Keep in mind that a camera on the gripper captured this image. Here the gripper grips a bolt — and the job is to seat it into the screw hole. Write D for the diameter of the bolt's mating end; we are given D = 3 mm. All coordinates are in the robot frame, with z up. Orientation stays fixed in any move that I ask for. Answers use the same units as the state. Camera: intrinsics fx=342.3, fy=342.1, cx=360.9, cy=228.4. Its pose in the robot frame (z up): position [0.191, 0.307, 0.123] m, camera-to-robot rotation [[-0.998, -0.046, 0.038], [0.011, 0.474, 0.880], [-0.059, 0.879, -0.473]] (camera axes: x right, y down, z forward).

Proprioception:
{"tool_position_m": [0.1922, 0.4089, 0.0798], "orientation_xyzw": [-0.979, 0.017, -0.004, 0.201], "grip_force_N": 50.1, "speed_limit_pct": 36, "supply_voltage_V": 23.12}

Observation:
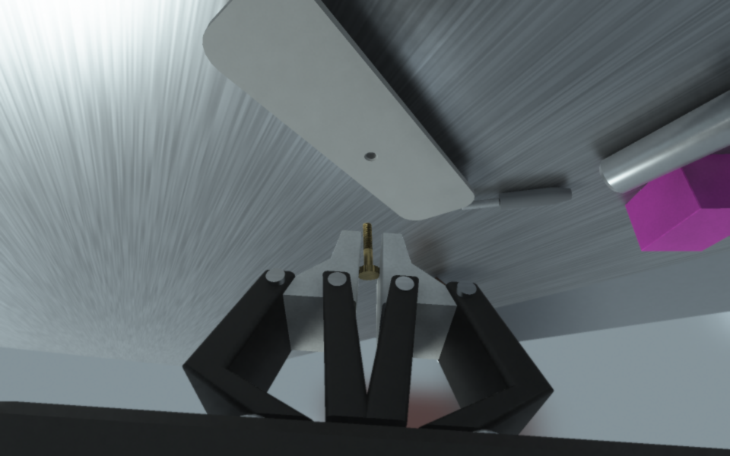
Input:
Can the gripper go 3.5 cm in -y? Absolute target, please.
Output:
[0.1922, 0.3739, 0.0798]
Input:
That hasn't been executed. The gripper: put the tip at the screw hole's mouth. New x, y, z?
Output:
[0.1923, 0.4109, 0.0489]
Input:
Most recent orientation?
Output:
[-0.979, 0.017, -0.004, 0.201]
